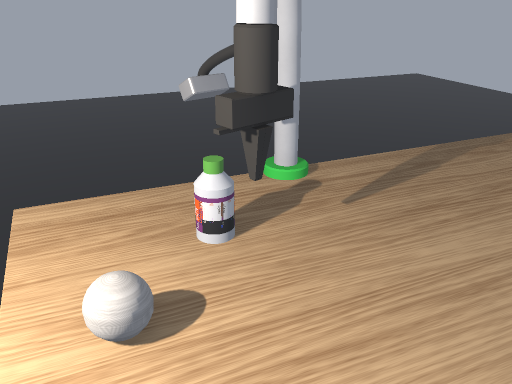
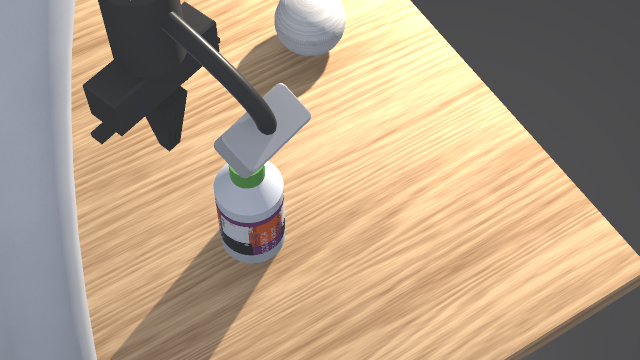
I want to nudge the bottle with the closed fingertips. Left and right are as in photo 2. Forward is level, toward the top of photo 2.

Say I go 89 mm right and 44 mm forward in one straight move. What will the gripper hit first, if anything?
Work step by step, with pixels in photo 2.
Path of the gripper's tip: (170, 143) to (282, 101)
Height above the table: 102 mm to 102 mm
Nothing is in the way.
Answer: Nothing
